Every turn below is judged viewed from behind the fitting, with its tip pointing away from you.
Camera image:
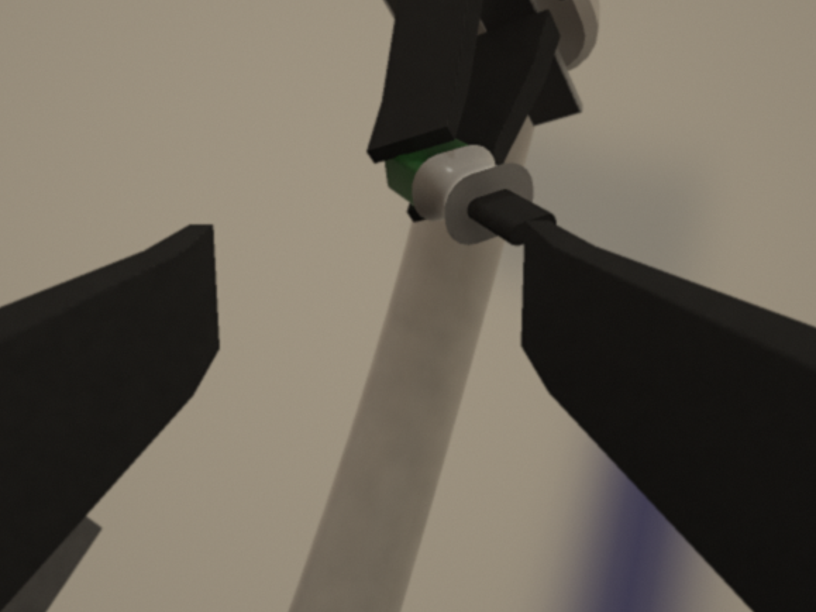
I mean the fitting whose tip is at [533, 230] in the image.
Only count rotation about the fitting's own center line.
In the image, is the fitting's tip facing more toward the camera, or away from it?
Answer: toward
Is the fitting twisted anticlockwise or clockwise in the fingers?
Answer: anticlockwise
